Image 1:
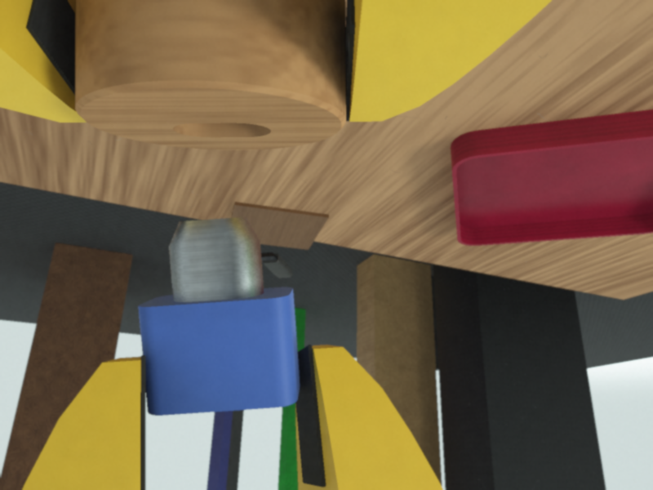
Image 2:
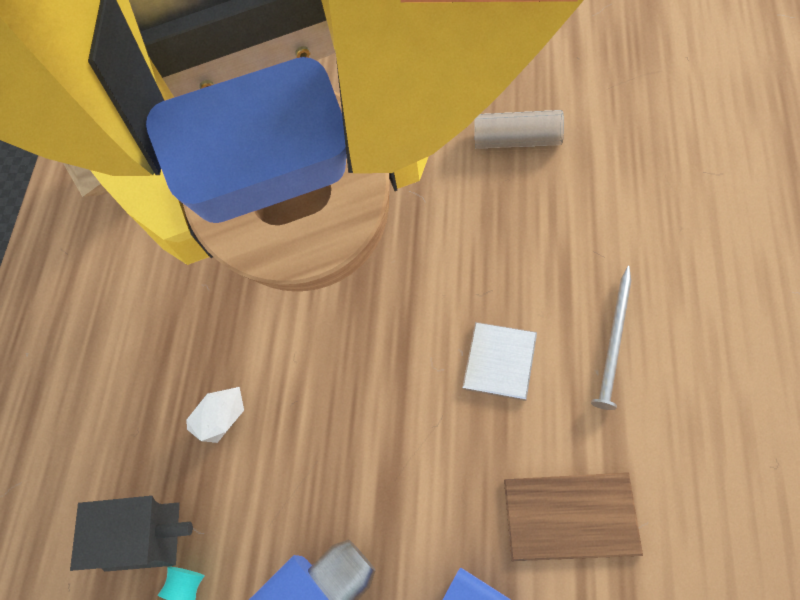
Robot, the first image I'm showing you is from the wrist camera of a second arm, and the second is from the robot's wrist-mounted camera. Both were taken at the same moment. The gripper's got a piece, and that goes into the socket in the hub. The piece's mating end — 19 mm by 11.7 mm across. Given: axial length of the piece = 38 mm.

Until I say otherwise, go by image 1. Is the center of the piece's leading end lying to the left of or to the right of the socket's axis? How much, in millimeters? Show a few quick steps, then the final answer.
Leading end at [213, 219], socket at [222, 130]
Gap along the axis ≈ 18.8 mm
Pushed straight in, it lands at [213, 130]
Its miss has a component of 9.4 px left
Scale that way ≈ 4.83 px/mm
Offset = 9.4 / 4.83 = 1.9 mm
Final answer: 1.9 mm left

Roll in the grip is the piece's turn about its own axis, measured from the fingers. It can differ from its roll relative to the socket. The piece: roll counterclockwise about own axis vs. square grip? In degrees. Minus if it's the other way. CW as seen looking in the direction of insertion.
19

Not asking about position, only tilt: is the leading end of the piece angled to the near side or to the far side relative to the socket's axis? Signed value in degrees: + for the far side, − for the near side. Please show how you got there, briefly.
If it were straight, the piece would be seen about 86° from end-on
It's seen about 89° from end-on
Its tail end leans 89 - 86 = 3° to the far side, so its leading end points to the near side
Final answer: -3

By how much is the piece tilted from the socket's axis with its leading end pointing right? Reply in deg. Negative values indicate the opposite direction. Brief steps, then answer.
Leading end at [213, 219]
30 mm back along its center line: [224, 359]
If it were straight, that would be at [213, 362]
The difference has a component of 11.4 px right
At about 4.82 px/mm, that's 11.4 / 4.82 = 2.4 mm
Its tail end leans asin(2.4 / 30) = 5° that way, so its leading end points left
Final answer: -5

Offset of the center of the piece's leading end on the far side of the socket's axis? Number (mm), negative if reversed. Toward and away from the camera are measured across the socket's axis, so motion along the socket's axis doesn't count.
0.4

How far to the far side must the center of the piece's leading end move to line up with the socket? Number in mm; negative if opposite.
-0.4
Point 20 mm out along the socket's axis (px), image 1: [222, 225]
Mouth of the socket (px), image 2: [291, 194]
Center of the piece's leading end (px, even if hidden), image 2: [270, 178]
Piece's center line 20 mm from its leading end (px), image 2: [260, 156]
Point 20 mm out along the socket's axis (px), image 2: [277, 174]
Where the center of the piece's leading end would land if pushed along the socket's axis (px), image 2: [283, 197]
